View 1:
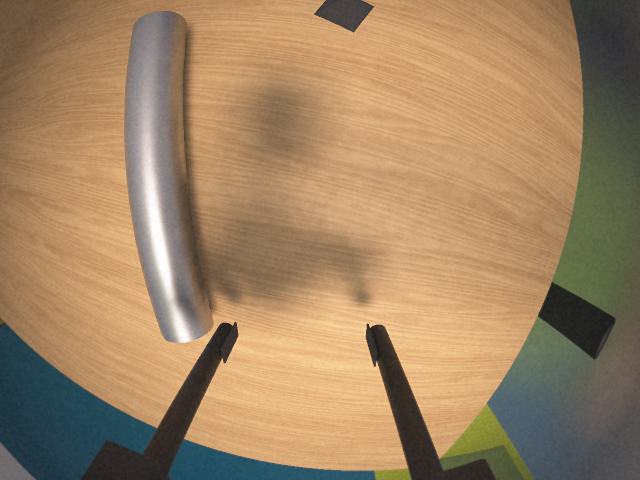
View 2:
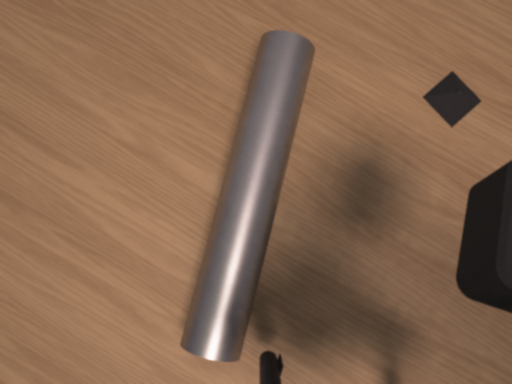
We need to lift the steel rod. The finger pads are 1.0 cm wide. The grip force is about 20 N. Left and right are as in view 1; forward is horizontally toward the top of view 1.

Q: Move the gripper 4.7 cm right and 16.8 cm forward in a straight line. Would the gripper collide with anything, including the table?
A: No
